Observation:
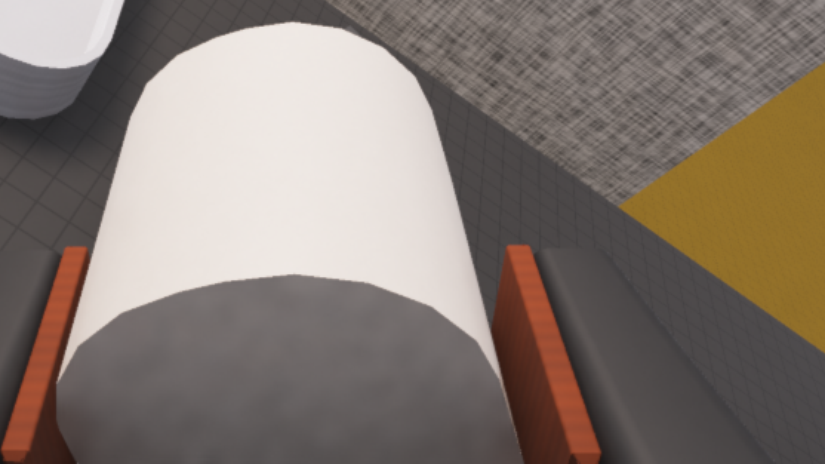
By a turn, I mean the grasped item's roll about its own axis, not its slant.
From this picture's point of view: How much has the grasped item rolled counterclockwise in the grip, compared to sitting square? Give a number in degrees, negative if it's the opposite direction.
17
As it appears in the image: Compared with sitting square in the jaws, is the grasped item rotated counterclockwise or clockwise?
Counterclockwise
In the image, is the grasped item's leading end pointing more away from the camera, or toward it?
Away
